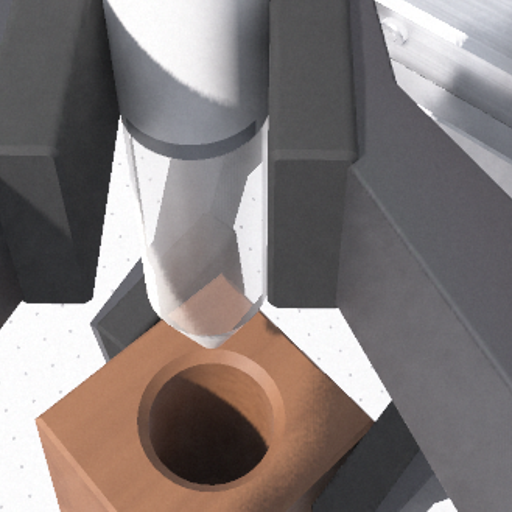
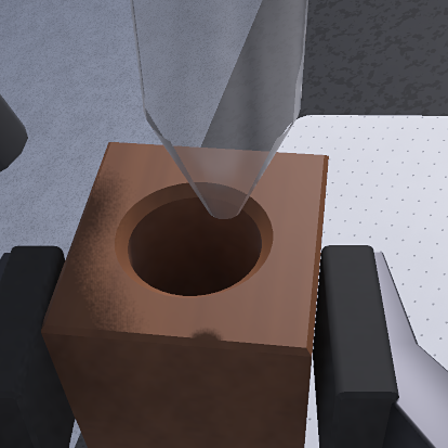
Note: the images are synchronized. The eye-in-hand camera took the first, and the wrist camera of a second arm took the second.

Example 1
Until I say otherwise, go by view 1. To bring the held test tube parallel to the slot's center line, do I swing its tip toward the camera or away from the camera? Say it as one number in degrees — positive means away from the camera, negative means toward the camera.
0
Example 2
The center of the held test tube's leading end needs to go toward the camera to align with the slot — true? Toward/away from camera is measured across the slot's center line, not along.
Yes
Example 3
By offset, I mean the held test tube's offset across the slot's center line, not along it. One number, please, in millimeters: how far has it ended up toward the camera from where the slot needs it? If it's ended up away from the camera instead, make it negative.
-7 mm
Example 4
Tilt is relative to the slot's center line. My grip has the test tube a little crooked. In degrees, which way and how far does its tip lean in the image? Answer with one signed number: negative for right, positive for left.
-2°
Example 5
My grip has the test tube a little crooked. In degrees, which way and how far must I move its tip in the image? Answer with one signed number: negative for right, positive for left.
2°
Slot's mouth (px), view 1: [211, 417]
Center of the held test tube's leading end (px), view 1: [211, 335]
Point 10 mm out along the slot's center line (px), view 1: [211, 381]
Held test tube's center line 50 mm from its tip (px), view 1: [192, 69]
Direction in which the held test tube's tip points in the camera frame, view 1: [0.01, 0.70, 0.71]
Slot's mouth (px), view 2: [193, 236]
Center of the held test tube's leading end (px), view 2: [224, 207]
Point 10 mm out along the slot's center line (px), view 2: [186, 173]
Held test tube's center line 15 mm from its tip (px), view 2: [221, 84]
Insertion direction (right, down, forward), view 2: [0.03, 0.60, 0.80]
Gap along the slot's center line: 9 mm
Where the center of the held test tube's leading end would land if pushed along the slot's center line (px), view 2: [228, 266]
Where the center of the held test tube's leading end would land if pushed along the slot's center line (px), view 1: [211, 370]
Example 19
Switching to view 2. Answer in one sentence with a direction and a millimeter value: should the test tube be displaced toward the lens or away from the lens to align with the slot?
It should be displaced 5 mm away from the lens.
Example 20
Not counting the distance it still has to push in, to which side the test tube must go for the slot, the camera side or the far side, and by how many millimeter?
To the far side, 5 mm.
